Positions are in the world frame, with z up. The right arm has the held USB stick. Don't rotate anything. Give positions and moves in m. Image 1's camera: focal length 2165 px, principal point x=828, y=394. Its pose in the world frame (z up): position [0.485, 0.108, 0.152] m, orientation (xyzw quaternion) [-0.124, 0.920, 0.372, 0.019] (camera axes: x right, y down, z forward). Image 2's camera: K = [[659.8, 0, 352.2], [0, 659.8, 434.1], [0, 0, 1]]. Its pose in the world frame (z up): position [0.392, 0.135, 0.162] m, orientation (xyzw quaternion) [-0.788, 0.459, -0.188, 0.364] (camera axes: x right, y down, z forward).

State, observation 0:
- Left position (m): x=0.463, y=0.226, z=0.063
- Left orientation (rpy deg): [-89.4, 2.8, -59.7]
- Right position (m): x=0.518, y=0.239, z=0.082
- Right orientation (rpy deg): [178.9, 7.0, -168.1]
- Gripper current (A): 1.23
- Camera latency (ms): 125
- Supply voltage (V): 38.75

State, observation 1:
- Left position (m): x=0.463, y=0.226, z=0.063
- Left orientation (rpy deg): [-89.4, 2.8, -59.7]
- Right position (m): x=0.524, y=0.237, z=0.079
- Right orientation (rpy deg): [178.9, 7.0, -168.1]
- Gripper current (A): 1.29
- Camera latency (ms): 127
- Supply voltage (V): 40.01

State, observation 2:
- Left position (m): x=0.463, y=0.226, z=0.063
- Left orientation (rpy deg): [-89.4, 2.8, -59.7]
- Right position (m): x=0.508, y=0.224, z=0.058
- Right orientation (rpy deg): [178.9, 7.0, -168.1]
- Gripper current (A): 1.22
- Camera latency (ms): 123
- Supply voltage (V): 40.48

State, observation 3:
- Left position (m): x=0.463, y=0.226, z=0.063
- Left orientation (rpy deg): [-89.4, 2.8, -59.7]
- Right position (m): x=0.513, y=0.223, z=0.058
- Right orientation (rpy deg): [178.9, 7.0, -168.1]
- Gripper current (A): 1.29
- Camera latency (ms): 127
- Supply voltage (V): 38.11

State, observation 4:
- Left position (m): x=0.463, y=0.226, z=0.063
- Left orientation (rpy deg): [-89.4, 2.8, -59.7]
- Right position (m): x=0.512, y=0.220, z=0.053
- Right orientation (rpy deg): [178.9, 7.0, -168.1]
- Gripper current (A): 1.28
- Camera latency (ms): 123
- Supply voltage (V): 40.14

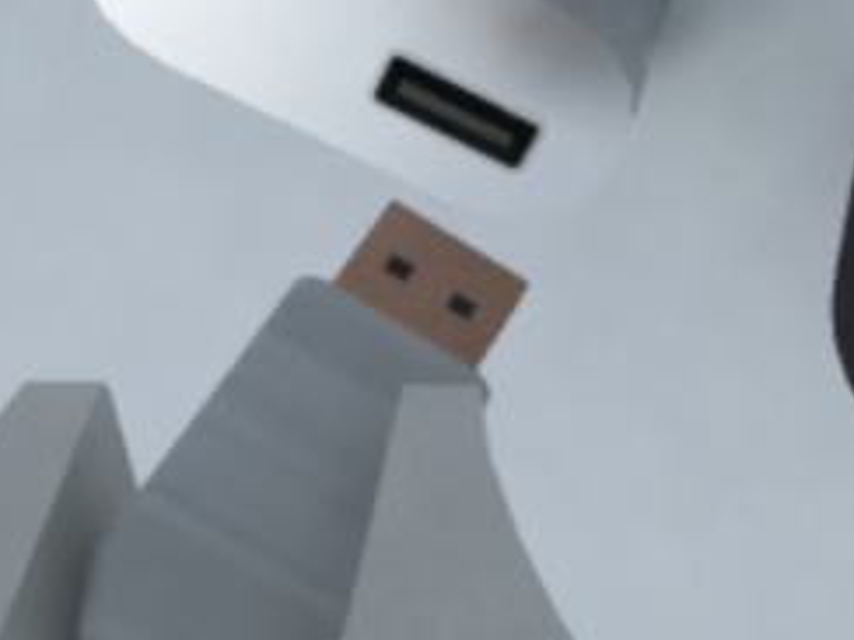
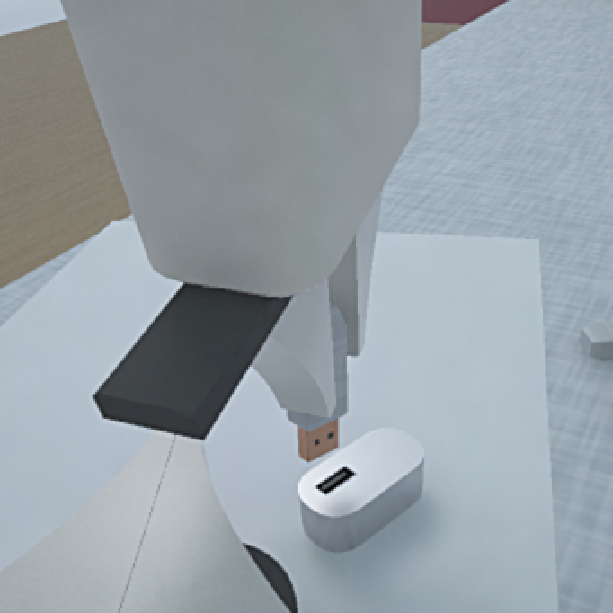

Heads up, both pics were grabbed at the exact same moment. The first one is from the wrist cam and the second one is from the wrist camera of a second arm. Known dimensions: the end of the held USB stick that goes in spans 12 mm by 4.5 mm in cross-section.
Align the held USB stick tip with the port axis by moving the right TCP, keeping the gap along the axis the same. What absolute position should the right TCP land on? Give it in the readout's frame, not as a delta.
x=0.516, y=0.217, z=0.053
